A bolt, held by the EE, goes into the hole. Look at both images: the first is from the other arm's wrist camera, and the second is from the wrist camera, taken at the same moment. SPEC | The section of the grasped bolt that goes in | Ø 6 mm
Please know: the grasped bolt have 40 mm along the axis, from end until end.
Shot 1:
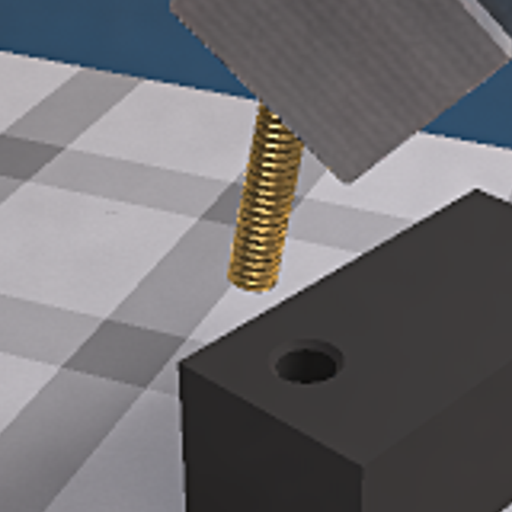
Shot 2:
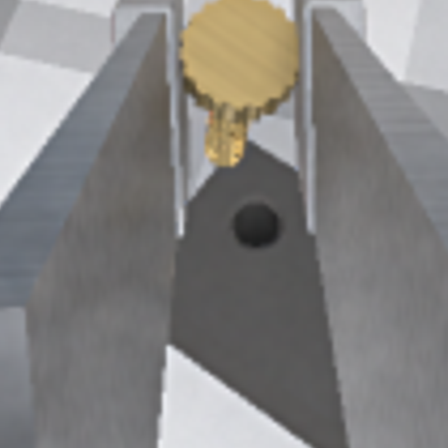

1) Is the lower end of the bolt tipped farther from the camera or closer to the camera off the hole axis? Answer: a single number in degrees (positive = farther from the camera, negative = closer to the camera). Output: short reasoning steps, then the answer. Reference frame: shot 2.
Lower end at [223, 148]
30 mm back along its center line: [236, 79]
If it were straight, that would be at [216, 42]
The difference has a component of 35.6 px closer to the camera
At about 6.83 px/mm, that's 35.6 / 6.83 = 5.2 mm
Its top leans asin(5.2 / 30) = 10° that way, so its lower end points farther from the camera
So: 10
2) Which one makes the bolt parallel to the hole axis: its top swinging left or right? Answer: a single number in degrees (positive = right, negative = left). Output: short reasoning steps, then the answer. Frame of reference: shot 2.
Lower end at [223, 148]
30 mm back along its center line: [236, 79]
If it were straight, that would be at [216, 42]
The difference has a component of 18.5 px right
At about 7.99 px/mm, that's 18.5 / 7.99 = 2.3 mm
Its top leans asin(2.3 / 30) = 4° that way, so its lower end points left
So: -4
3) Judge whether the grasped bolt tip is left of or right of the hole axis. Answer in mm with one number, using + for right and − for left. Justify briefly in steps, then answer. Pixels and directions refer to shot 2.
Lower end at [223, 148], hole at [256, 222]
Gap along the axis ≈ 14.2 mm
Pushed straight in, it lands at [226, 188]
Its miss has a component of 28.1 px left
Scale that way ≈ 6.23 px/mm
Offset = 28.1 / 6.23 = 4.5 mm
So: -4.5
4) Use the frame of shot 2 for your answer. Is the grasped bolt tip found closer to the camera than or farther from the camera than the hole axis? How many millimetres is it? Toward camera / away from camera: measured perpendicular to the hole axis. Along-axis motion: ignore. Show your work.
Shot 2: lower end at [223, 148], hole at [256, 222]
Shot 1: lower end at [251, 280], hole at [306, 360]
Let g be the gap along the axis, d the offset away from shot 2's camera, and s the offset to the right in shot 2
s ≈ -4.5 mm
In shot 2 it looks 10.9 mm out along the axis: 0.38 g + 0.92 d + 0.03 s = 10.9
In shot 1 it looks 9.3 mm out along the axis: 0.81 g + 0.04 d + 0.58 s = 9.3
Solving: g = 14.4 mm, d = 6.0 mm
So: farther, 6.0 mm
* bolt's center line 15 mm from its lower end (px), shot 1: [273, 163]
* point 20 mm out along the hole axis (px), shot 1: [307, 220]
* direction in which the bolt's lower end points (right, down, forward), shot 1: [-0.21, 0.84, 0.50]
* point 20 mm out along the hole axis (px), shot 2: [255, 167]
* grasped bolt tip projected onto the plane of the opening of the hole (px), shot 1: [253, 379]
